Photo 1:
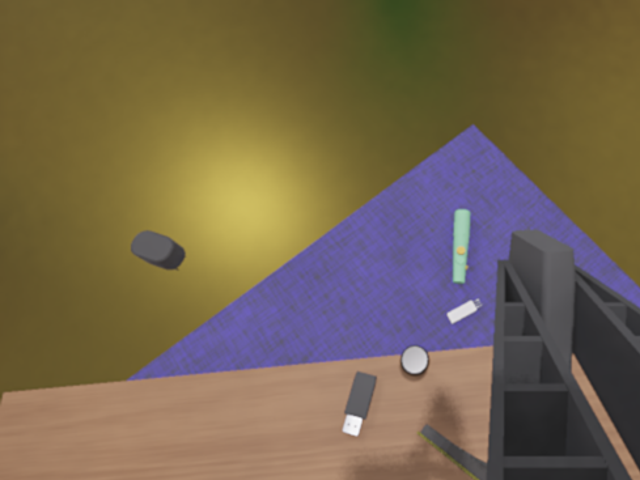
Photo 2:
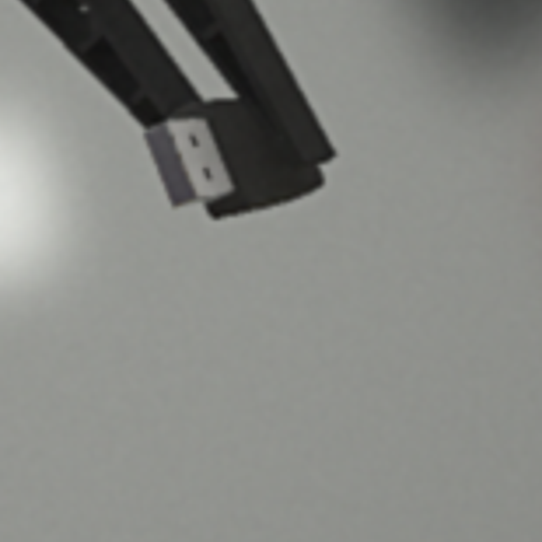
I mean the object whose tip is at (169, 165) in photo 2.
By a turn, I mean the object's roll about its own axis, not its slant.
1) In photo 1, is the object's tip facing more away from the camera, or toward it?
Away

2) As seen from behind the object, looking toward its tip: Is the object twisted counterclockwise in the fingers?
Yes

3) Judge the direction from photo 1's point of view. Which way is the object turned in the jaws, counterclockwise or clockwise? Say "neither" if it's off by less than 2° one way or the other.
Counterclockwise

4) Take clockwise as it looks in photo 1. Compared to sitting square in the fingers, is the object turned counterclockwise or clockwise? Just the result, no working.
Counterclockwise

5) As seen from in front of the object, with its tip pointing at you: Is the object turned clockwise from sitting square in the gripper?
Yes
